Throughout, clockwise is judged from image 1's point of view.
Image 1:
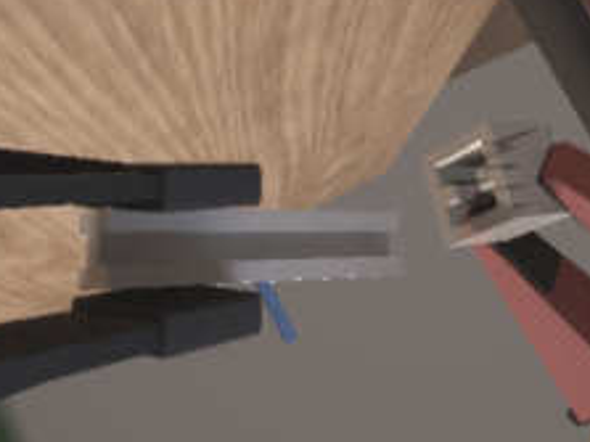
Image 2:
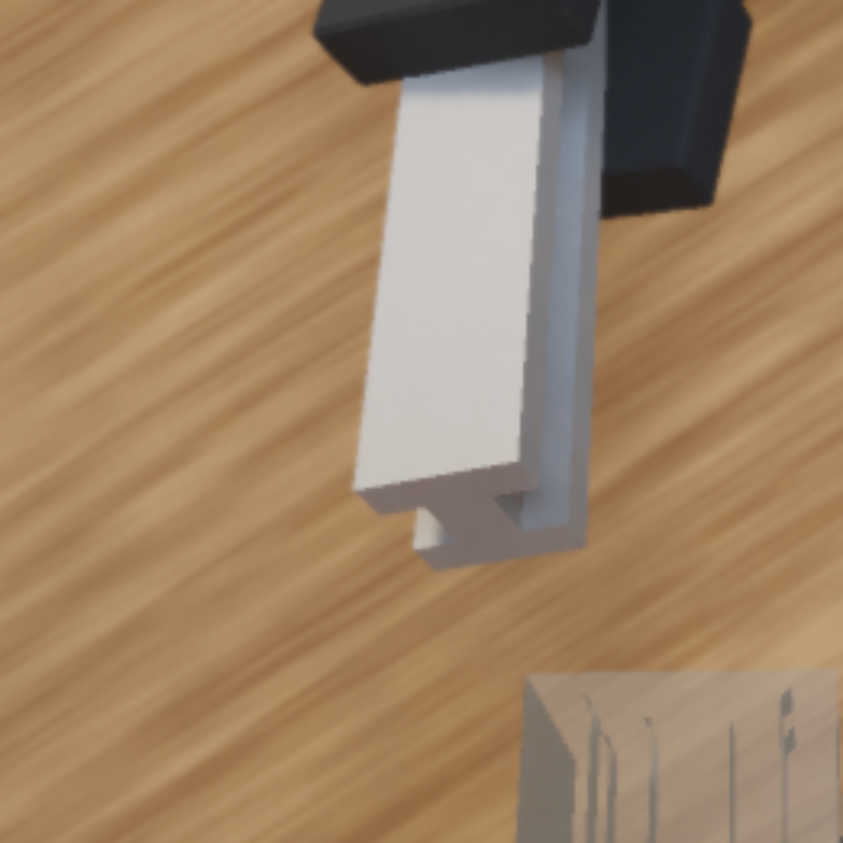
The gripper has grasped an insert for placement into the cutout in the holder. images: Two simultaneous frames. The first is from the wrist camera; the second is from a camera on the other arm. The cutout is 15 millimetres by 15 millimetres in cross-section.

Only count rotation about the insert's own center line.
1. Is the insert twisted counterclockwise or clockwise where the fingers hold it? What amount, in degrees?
Counterclockwise, 9°
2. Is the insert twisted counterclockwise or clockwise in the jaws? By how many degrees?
Counterclockwise, 9°
